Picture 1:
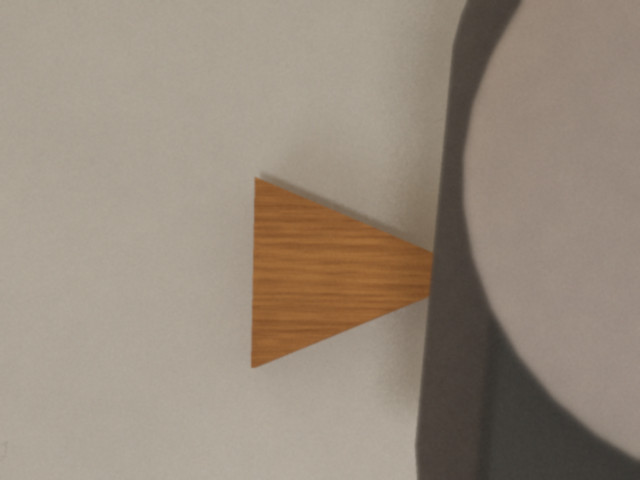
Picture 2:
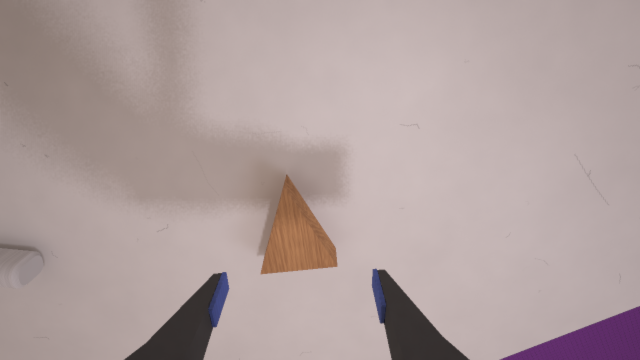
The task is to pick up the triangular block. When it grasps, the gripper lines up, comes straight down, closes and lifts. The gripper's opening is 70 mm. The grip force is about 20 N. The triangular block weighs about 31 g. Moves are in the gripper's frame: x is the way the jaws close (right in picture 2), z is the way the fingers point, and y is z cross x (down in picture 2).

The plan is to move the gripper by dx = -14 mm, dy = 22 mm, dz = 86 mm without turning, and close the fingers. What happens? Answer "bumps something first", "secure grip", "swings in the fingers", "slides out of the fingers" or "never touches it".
secure grip

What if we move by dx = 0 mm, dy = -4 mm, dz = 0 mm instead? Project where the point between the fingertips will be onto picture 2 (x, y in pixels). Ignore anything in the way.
(299, 272)

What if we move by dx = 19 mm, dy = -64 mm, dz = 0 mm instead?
(339, 154)

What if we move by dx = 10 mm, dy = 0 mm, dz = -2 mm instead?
(320, 281)

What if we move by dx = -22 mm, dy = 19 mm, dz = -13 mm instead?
(255, 328)

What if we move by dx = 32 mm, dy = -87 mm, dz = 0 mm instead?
(375, 94)

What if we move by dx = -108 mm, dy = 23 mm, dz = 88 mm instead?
(163, 224)
